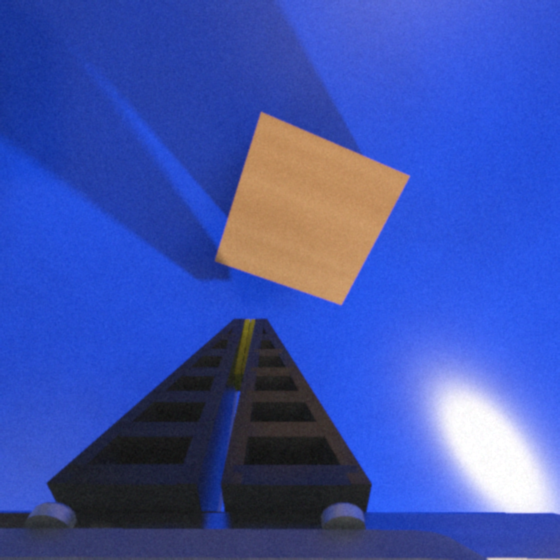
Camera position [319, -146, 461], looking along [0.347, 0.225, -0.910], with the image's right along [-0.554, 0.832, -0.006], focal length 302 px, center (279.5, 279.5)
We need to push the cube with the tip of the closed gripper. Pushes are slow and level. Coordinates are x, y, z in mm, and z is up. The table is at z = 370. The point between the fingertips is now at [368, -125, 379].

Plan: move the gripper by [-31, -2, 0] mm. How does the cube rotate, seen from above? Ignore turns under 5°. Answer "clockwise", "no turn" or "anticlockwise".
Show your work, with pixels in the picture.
The push goes from [250, 326] to [303, 244].
In the picture, it goes mostly up.
The center of mass is at [302, 206]. Projected to the push's height, it's at [300, 202].
The push's line passes right of the center of mass.
Pushing up, right of the center of mass, turns it counterclockwise.
Answer: anticlockwise

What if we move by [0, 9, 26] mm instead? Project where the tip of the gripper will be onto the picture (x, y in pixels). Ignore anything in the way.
[272, 400]
